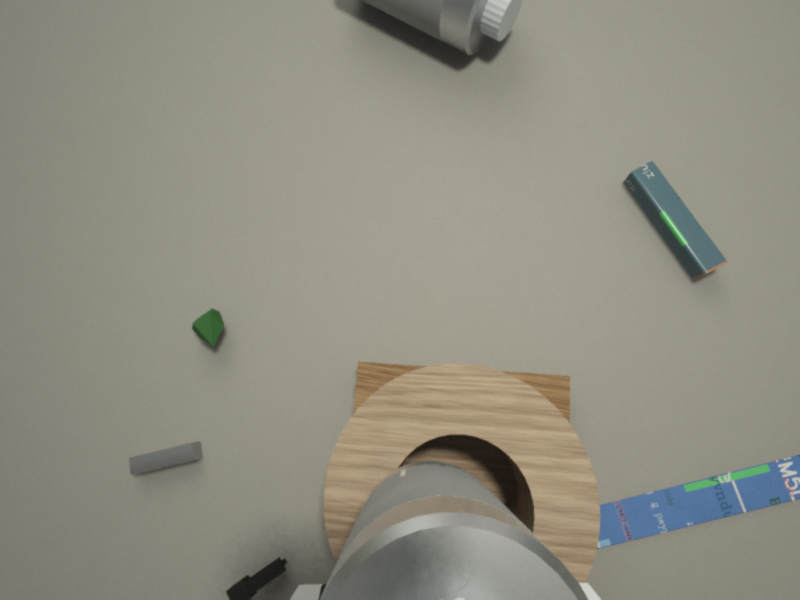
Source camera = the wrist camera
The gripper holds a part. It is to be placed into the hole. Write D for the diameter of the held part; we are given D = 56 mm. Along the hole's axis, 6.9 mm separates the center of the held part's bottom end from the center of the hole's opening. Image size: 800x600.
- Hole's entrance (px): [459, 510]
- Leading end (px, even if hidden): [430, 537]
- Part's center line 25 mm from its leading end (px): [434, 557]
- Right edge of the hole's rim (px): [534, 511]
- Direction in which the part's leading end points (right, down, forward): [0.02, 0.23, 0.97]
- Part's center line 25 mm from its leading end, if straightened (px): [427, 559]
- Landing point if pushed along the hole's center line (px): [431, 533]
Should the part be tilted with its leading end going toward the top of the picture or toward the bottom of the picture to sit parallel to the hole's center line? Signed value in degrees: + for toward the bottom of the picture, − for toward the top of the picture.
-1
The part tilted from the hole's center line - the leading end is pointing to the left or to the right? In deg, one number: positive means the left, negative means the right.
5
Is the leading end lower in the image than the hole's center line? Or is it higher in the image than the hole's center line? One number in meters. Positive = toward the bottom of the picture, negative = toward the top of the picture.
0.0086
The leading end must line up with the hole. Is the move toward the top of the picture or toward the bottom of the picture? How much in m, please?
0.0086 m up
